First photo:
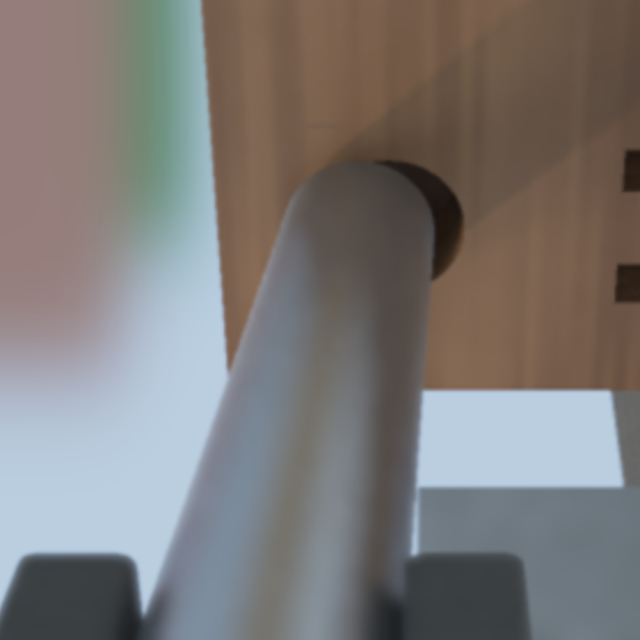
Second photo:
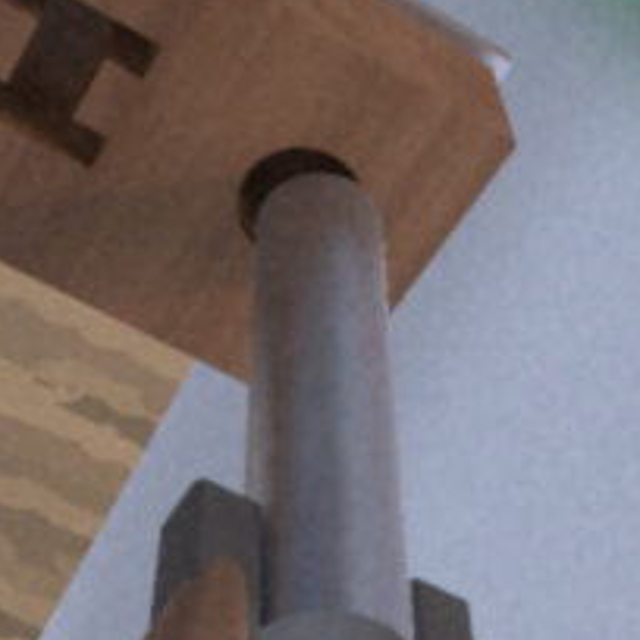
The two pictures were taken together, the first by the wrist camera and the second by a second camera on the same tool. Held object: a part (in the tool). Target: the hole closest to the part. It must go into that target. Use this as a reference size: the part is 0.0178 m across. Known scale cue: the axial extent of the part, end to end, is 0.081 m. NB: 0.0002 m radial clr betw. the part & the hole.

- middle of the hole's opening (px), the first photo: [389, 228]
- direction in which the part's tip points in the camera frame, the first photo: [0.04, -0.32, 0.95]
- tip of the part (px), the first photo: [359, 231]
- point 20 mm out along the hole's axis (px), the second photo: [301, 274]
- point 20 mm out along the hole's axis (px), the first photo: [385, 320]
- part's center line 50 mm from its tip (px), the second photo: [322, 462]
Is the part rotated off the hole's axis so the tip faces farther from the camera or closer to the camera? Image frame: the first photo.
farther
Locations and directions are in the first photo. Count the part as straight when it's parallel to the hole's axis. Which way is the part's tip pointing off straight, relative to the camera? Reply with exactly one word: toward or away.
away
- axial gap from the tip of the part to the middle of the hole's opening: 2.0 mm
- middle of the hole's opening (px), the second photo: [300, 206]
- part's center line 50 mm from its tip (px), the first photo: [306, 488]
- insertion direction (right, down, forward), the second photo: [-0.03, -0.57, 0.82]
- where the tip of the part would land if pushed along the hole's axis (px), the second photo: [319, 221]
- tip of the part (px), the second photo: [319, 228]
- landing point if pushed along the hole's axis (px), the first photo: [359, 222]
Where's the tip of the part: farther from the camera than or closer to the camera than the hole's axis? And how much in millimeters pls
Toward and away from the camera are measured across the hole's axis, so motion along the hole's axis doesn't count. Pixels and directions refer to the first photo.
closer, 0.5 mm
